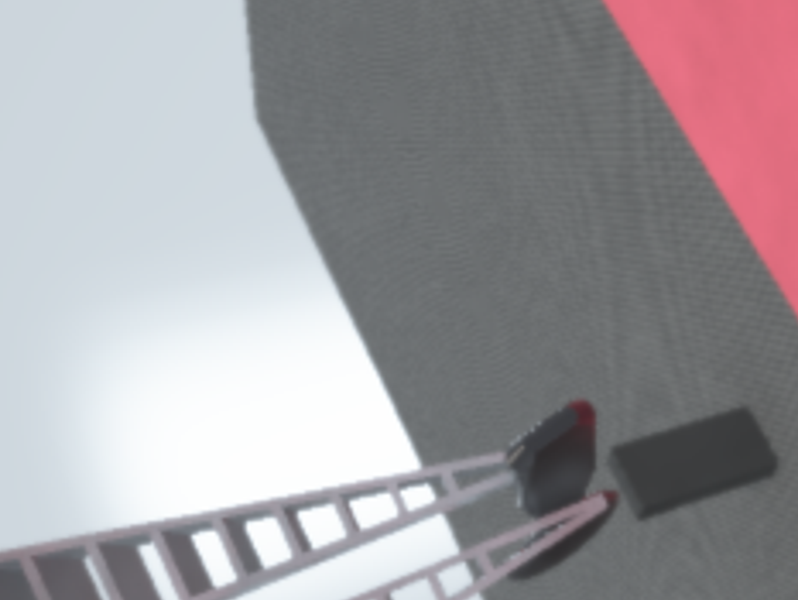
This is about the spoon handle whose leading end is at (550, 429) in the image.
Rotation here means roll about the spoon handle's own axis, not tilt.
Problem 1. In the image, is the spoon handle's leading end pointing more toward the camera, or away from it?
toward
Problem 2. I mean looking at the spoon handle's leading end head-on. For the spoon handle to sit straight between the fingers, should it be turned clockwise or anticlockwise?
clockwise
